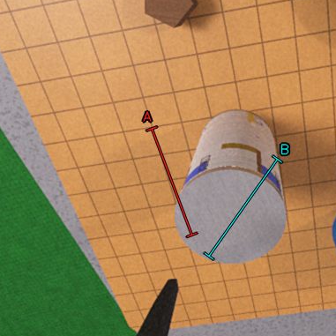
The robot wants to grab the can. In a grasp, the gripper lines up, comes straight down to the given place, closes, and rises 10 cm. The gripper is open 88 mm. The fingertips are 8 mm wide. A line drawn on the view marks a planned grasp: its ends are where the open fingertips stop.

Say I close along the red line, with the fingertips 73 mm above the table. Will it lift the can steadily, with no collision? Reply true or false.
false
